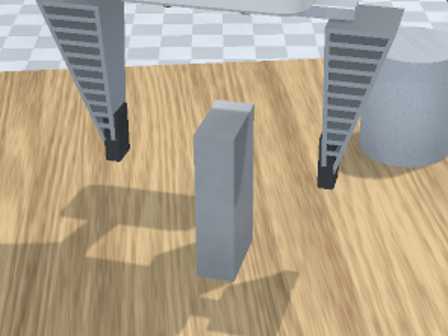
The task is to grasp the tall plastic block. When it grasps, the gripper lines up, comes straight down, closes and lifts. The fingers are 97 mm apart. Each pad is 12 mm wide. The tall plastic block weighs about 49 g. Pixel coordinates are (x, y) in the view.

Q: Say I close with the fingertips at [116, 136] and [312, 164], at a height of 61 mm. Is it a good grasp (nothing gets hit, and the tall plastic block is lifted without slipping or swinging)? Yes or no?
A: Yes
